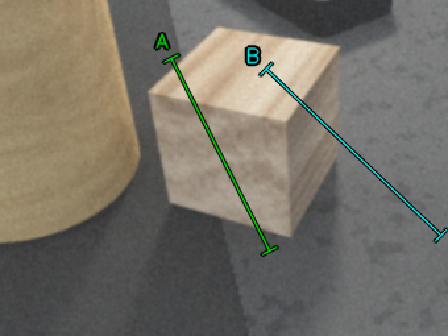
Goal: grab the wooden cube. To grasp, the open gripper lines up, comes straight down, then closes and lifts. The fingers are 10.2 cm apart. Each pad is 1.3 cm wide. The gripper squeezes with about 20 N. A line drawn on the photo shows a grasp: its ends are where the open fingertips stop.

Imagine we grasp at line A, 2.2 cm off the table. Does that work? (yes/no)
no
